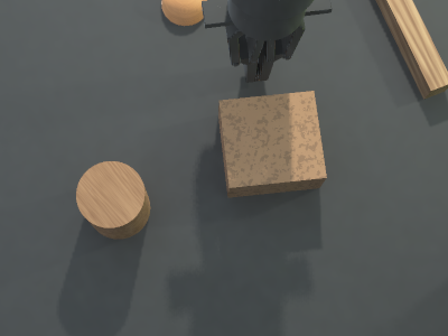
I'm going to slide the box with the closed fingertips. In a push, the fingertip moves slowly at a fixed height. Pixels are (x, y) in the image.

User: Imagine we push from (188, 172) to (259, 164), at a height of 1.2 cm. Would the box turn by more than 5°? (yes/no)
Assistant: yes
